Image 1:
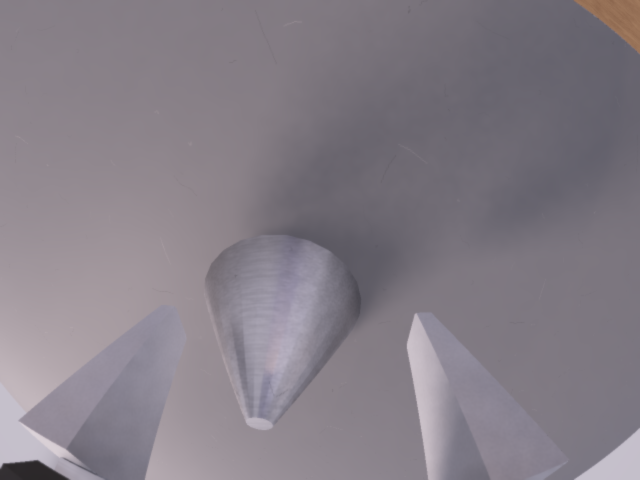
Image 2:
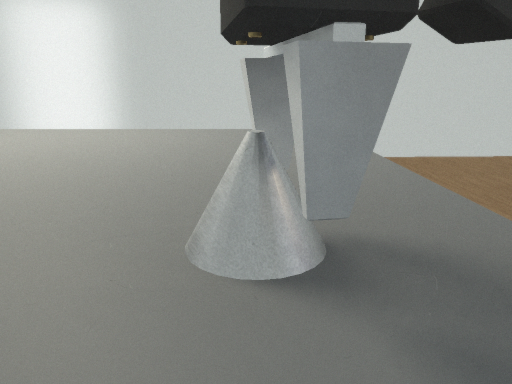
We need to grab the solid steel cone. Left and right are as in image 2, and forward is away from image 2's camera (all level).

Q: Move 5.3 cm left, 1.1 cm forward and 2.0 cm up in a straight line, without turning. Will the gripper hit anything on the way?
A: No
